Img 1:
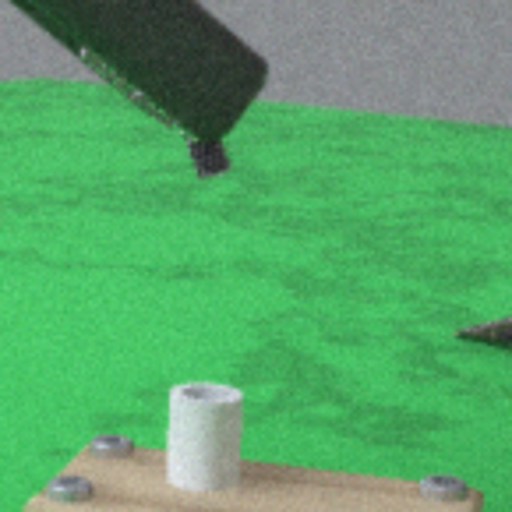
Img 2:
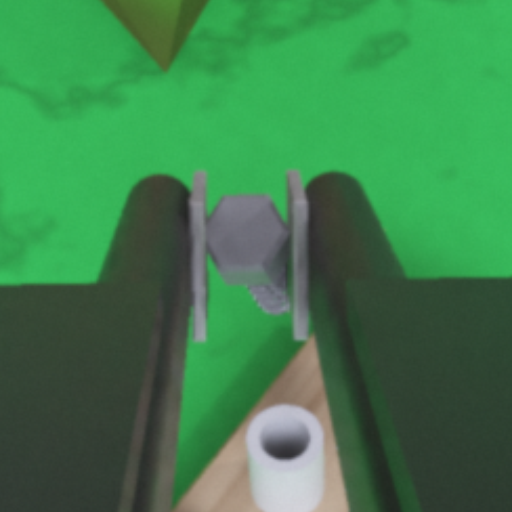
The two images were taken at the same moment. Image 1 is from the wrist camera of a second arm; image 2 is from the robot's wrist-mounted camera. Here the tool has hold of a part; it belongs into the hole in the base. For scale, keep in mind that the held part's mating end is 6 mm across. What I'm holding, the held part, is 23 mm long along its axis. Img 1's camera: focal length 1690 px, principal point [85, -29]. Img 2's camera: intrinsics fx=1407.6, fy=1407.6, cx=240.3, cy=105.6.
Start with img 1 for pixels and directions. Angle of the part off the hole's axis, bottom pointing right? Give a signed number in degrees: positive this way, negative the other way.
20.7
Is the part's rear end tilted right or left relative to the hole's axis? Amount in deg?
20.7 degrees left
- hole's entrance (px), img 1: [205, 393]
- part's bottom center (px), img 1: [215, 173]
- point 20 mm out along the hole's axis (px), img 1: [209, 263]
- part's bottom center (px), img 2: [277, 293]
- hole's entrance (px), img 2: [284, 438]
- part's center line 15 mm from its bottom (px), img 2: [255, 253]
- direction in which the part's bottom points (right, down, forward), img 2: [0.20, 0.43, 0.88]
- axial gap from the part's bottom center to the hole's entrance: 34 mm
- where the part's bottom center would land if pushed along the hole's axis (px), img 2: [285, 435]
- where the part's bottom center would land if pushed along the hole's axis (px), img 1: [208, 393]
